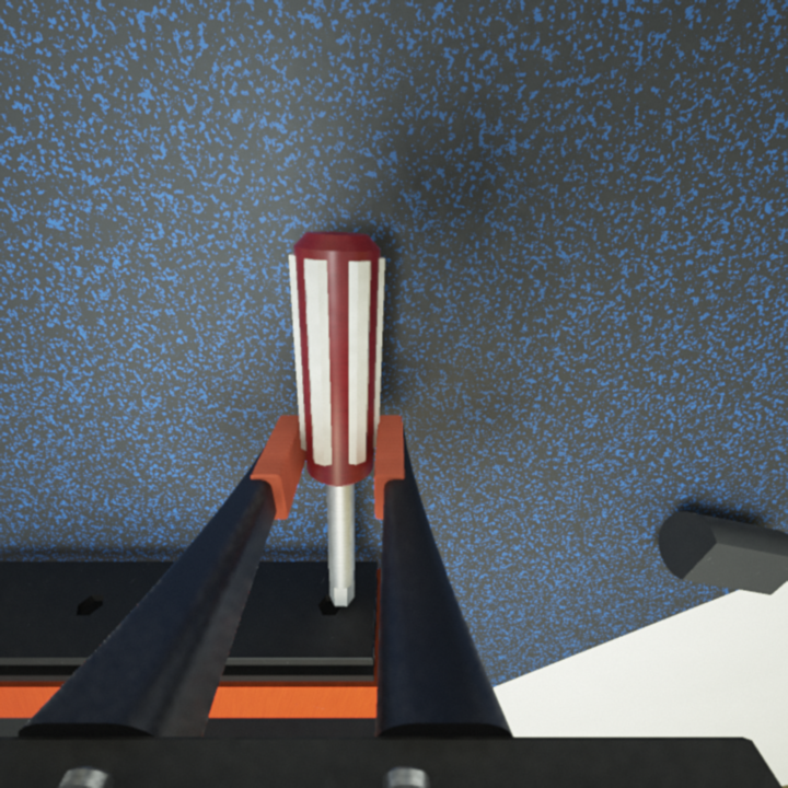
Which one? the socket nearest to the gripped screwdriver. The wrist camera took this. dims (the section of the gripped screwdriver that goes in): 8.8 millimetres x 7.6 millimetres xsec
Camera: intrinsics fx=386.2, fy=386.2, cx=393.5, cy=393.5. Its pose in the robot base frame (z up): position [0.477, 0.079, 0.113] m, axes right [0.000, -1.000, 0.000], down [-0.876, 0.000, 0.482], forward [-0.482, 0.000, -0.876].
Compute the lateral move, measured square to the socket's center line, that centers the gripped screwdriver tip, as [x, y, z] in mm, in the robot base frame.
[0.0, 4.3, 1.5]
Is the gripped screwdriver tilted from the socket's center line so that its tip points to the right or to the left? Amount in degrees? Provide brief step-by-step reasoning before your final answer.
Tip at [342, 597]
50 mm back along its center line: [340, 488]
If it were straight, that would be at [331, 495]
The difference has a component of 10.1 px to the right
At about 3.28 px/mm, that's 10.1 / 3.28 = 3.1 mm
Its tail end leans asin(3.1 / 50) = 4° that way, so its tip points to the left
Answer: Left, 4°
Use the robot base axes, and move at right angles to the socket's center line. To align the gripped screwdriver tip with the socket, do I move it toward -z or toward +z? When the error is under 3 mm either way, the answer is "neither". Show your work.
Move to the right ≈ -4.5 mm, along [0.00, -0.97, -0.23]
Move further from the camera ≈ -0.4 mm, along [0.00, 0.23, -0.97]
z: -4.5 × -0.23 + -0.4 × -0.97 = 1.4 mm
Answer: neither
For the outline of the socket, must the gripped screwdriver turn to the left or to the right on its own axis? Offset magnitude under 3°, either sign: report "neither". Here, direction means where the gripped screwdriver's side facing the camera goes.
neither
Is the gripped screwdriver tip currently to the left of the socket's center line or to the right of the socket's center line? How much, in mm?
Right, 4.5 mm
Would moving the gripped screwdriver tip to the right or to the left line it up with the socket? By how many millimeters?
Left, 4.5 mm
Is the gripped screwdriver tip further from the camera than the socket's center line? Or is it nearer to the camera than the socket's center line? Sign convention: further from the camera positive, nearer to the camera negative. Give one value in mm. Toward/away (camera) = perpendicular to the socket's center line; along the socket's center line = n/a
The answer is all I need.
0.4
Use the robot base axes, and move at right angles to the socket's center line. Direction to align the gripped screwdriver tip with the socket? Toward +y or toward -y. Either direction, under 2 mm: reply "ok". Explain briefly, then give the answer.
Move to the right ≈ -4.5 mm, along [0.00, -0.97, -0.23]
Move further from the camera ≈ -0.4 mm, along [0.00, 0.23, -0.97]
y: -4.5 × -0.97 + -0.4 × 0.23 = 4.3 mm
Answer: +y
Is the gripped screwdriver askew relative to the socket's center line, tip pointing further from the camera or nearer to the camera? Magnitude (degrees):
Nearer, 3°
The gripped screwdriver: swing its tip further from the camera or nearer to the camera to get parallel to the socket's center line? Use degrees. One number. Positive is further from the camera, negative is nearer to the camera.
3
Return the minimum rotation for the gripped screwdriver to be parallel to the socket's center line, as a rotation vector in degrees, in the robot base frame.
[0, -4, 3]
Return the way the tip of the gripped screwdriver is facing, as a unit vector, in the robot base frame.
[-1.00, 0.05, 0.06]
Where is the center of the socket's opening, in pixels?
[330, 605]
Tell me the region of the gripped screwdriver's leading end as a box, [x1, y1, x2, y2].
[332, 589, 351, 605]
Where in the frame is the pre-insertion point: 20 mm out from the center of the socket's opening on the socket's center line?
[325, 569]
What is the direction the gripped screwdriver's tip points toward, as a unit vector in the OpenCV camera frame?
[-0.05, 0.90, 0.43]
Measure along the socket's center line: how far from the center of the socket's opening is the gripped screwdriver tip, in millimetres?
2.3 mm
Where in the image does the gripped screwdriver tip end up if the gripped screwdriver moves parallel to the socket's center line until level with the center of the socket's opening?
[342, 601]
